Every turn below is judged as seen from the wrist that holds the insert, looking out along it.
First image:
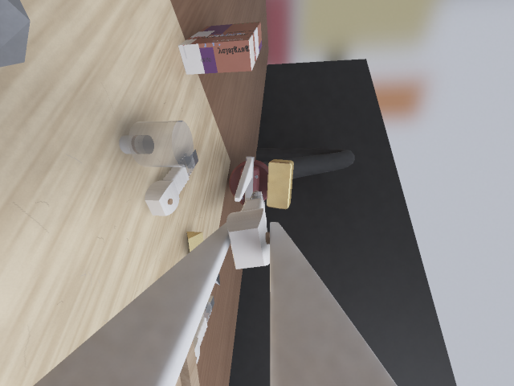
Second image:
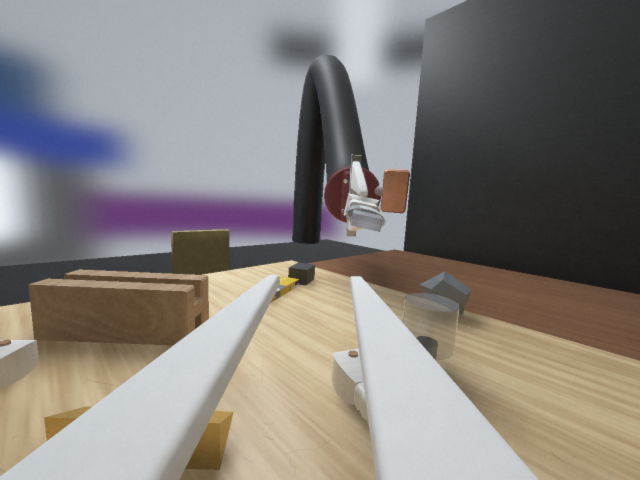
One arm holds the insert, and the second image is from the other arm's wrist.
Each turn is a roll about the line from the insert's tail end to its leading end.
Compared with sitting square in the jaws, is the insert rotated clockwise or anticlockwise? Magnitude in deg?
Anticlockwise, 10°
